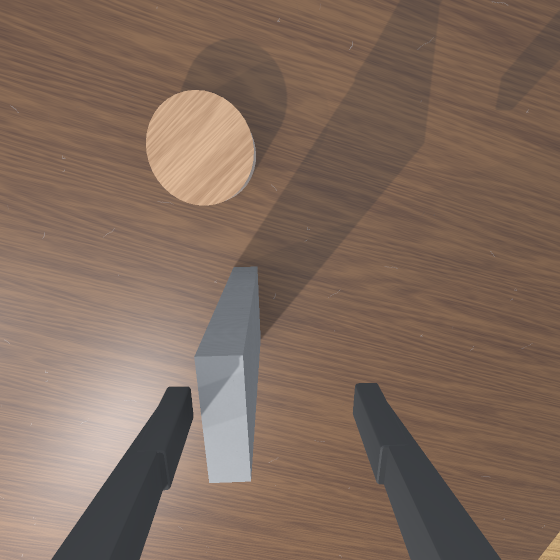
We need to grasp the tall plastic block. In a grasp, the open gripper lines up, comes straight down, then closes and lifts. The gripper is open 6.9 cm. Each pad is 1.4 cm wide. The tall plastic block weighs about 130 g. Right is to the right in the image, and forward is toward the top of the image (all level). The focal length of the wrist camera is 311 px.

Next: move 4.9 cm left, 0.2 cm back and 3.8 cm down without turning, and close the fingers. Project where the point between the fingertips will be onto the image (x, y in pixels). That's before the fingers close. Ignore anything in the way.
(182, 358)

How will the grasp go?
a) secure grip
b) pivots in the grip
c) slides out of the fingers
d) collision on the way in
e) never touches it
d
